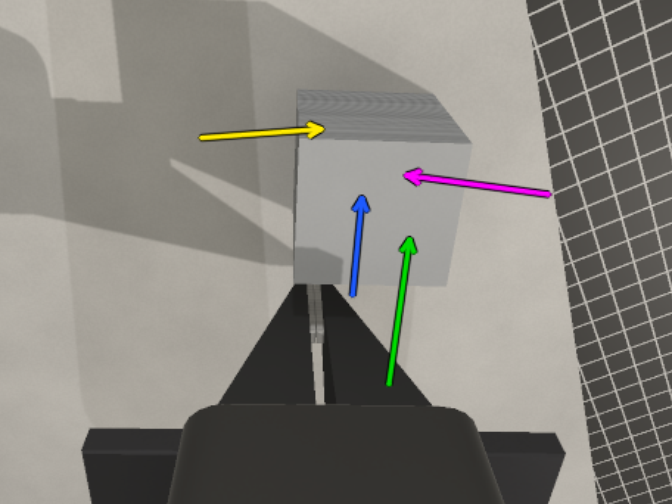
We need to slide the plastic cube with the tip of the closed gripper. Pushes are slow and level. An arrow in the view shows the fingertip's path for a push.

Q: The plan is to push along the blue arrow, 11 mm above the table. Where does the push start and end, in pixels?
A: From (352, 294) to (362, 198)

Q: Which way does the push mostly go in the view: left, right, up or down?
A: up

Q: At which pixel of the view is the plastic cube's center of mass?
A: (367, 182)

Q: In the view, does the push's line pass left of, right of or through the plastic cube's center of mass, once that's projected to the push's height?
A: Through it

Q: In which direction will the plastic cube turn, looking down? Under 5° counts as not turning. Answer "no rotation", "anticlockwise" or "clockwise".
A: no rotation
